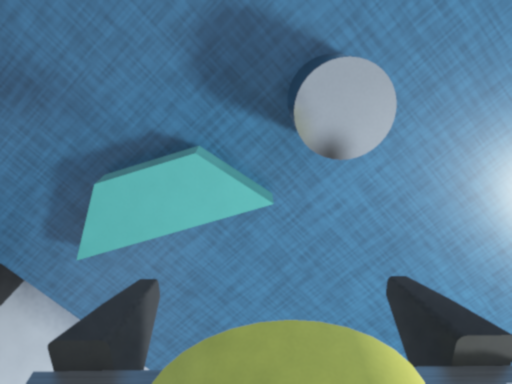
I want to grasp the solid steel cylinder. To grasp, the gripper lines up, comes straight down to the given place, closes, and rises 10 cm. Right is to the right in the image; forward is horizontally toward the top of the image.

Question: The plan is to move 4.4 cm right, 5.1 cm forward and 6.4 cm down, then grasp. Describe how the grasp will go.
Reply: It's held firmly, and lifts cleanly.
